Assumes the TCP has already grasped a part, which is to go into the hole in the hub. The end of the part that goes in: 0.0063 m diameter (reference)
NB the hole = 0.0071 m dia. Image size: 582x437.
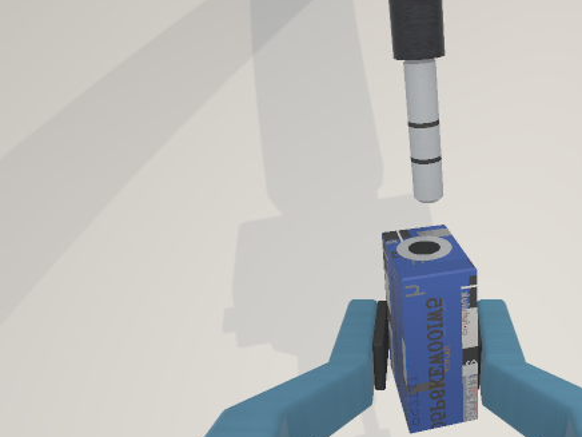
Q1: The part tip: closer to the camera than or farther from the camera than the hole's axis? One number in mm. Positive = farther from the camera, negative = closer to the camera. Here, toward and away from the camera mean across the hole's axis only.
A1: 0.3
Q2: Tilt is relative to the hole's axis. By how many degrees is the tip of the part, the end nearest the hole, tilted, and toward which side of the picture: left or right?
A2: 2° to the right
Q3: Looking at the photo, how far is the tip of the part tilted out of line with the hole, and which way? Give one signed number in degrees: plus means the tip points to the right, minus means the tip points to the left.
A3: 2°
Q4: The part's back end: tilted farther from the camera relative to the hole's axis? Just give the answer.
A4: No
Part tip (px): [428, 199]
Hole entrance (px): [424, 247]
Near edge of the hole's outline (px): [424, 255]
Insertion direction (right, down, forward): [0.03, 0.95, 0.31]
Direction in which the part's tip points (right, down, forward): [0.06, 0.94, 0.35]
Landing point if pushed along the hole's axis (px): [430, 246]
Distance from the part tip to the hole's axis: 1.4 mm
